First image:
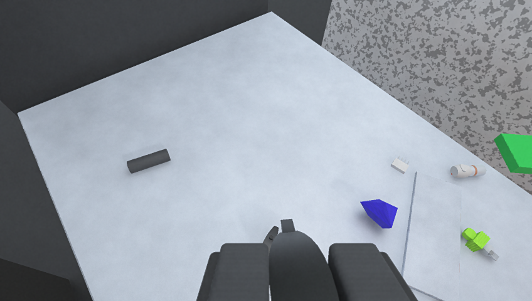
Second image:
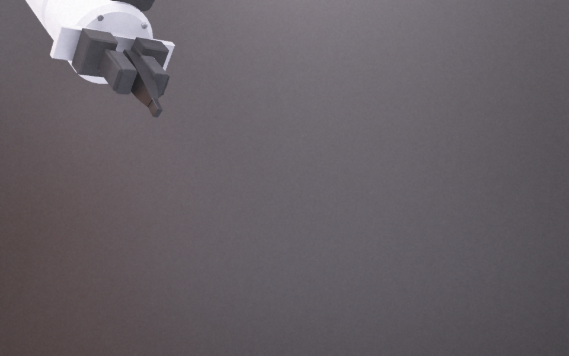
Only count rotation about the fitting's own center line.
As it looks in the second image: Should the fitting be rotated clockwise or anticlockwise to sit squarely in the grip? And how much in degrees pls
6.5° anticlockwise
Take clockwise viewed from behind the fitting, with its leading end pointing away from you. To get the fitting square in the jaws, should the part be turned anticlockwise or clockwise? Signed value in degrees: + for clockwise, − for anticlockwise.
6.5
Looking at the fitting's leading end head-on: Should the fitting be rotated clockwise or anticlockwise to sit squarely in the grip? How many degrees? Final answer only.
6.5° anticlockwise
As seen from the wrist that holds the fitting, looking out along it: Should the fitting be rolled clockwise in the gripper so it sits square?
yes
